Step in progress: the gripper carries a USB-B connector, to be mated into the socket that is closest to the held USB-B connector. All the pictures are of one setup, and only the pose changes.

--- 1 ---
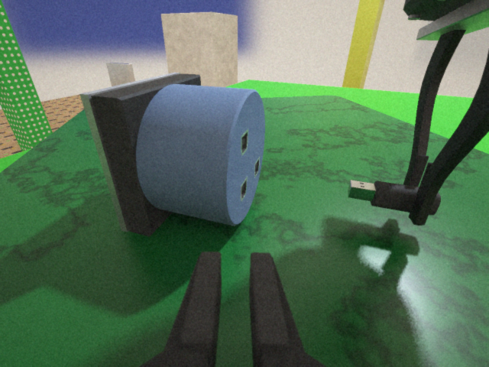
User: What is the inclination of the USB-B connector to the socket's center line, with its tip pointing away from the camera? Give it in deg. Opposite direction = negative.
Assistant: 1
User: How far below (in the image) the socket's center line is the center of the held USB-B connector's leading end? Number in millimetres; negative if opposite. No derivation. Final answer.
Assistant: 3.8

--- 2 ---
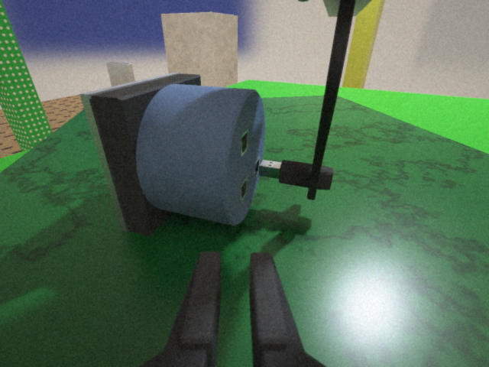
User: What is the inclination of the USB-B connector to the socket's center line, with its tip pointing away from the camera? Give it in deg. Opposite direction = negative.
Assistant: 0
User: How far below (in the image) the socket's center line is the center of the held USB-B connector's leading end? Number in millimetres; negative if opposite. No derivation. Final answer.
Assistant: 0.0
